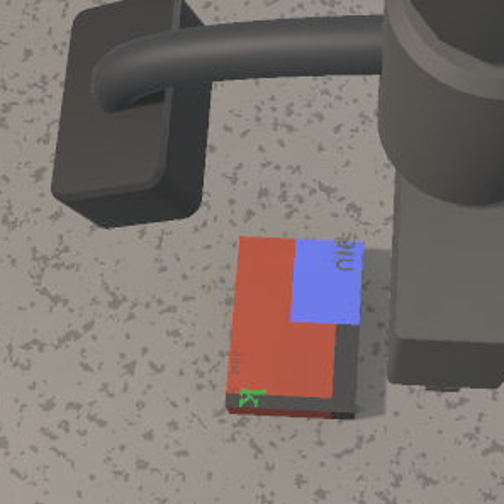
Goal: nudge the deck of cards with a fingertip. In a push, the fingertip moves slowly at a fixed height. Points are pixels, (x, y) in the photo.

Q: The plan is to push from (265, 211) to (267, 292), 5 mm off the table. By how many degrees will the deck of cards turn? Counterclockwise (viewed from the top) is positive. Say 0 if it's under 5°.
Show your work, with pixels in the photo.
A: In the photo, it goes mostly down.
The center of mass is at (296, 327).
The push's line passes left of the center of mass.
Pushing down, left of the center of mass, turns it counterclockwise.
Answer: 12
